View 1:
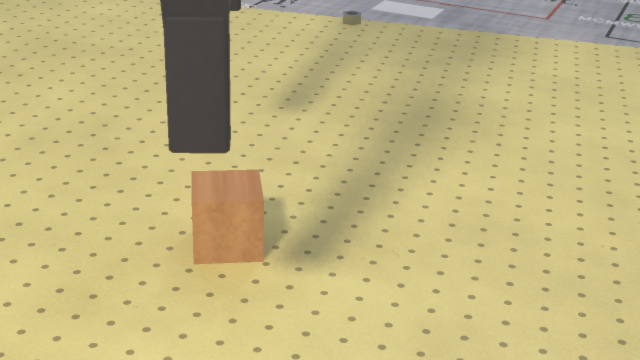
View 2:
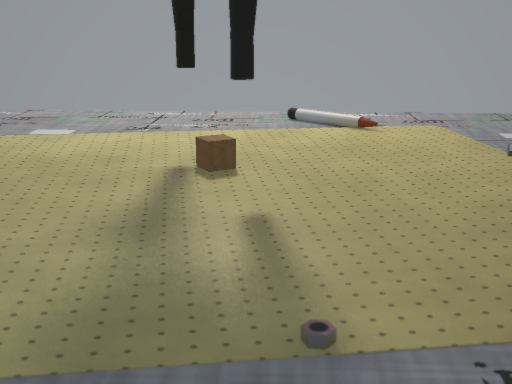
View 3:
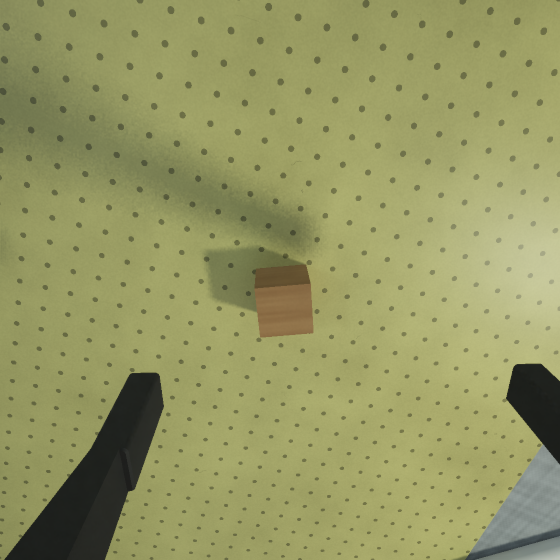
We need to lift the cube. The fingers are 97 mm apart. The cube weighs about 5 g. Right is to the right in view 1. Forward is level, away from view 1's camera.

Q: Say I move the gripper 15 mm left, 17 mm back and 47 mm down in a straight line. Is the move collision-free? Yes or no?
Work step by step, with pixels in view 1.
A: Path of the gripper's tip: [212, 62] to [151, 250]
Height above the table: 62 mm to 15 mm
Nothing is in the way.
Answer: Yes
